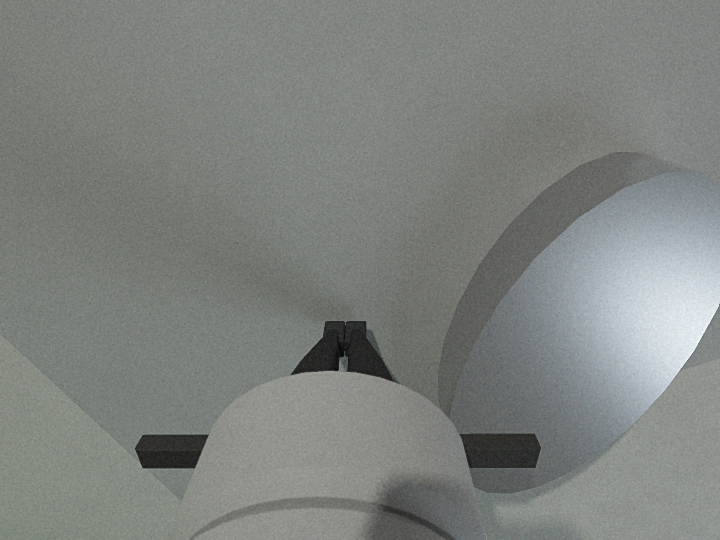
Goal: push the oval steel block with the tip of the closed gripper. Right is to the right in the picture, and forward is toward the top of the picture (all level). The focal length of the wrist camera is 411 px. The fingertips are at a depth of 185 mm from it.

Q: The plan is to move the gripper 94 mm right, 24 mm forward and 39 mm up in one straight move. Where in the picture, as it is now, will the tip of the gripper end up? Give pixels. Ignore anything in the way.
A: [619, 339]

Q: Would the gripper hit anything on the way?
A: Yes

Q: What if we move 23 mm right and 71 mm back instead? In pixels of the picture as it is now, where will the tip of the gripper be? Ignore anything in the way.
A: [392, 439]

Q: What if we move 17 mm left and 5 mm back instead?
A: [307, 338]

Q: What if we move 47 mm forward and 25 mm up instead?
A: [340, 259]
